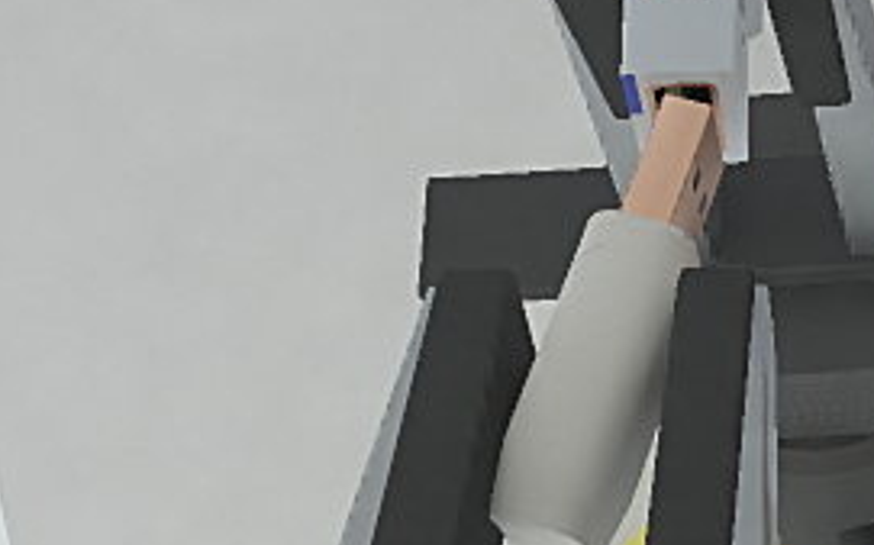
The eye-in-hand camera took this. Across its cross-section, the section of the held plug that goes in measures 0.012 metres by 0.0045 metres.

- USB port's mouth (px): (687, 120)
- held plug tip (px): (695, 130)
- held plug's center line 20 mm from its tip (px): (620, 334)
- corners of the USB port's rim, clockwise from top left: (652, 87), (709, 86), (720, 150), (666, 151)
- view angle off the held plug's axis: 66°
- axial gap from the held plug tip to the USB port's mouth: 2.7 mm
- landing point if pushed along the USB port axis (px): (696, 103)
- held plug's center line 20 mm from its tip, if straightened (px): (692, 342)
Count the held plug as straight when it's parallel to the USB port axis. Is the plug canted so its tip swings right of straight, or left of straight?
Right
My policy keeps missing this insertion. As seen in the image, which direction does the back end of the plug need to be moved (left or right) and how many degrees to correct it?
Right, 17 degrees
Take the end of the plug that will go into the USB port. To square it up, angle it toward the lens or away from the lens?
Away from the lens
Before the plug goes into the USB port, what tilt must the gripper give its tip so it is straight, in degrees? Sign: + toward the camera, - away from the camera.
-2°
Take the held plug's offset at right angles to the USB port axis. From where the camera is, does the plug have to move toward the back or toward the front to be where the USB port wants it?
back
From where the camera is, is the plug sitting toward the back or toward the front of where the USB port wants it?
front
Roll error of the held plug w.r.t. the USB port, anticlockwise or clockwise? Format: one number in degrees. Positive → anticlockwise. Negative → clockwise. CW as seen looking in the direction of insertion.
0
